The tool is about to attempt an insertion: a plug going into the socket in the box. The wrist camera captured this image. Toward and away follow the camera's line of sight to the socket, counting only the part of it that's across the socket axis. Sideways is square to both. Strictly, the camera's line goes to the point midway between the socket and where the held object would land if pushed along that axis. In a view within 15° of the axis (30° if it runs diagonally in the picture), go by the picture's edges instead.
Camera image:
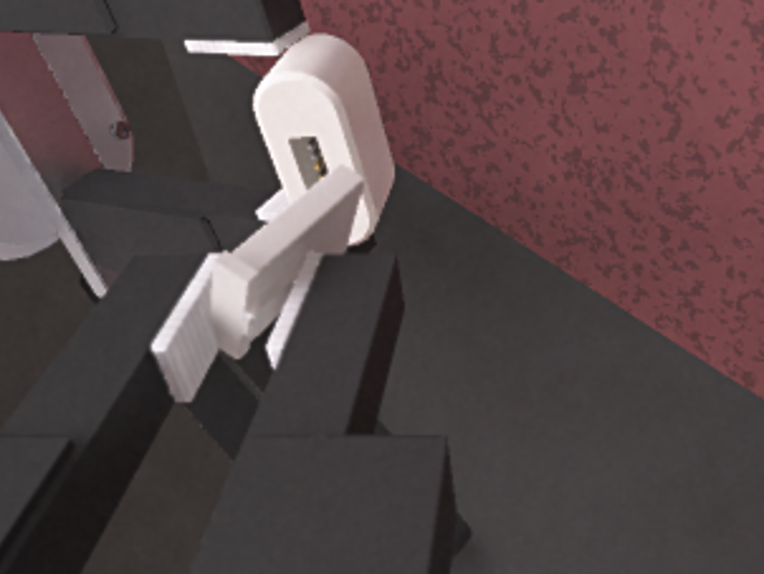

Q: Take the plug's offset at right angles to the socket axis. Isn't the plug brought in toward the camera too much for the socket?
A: Yes

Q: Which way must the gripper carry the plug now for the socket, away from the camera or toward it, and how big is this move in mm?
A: Away from the camera, 6.2 mm.

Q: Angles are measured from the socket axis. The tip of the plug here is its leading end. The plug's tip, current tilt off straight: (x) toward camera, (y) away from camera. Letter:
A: x

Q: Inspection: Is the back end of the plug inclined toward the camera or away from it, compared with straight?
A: The back end is inclined 13° away from the camera.

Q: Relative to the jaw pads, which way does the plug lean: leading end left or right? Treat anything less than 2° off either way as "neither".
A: right

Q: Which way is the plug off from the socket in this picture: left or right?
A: right

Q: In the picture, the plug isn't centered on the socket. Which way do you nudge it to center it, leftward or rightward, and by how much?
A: Leftward, 5.4 mm

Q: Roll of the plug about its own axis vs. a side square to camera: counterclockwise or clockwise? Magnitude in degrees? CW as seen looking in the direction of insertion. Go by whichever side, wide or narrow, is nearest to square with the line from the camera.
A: counterclockwise, 22°

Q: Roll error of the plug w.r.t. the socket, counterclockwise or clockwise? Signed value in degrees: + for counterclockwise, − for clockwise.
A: -30

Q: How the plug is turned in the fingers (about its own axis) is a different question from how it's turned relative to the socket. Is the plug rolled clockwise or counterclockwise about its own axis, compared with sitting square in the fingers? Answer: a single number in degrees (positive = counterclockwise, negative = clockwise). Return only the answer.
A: -23

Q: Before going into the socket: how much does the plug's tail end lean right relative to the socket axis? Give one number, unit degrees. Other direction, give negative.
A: -17
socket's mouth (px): (317, 182)
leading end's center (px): (344, 207)
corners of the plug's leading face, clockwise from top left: (341, 161), (366, 178), (347, 249), (324, 234)
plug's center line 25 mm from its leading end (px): (228, 312)
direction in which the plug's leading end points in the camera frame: [0.41, -0.57, 0.71]
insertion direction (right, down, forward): [0.05, -0.60, 0.80]
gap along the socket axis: 10.8 mm
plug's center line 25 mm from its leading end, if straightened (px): (291, 319)
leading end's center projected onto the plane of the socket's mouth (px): (361, 170)
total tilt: 21°
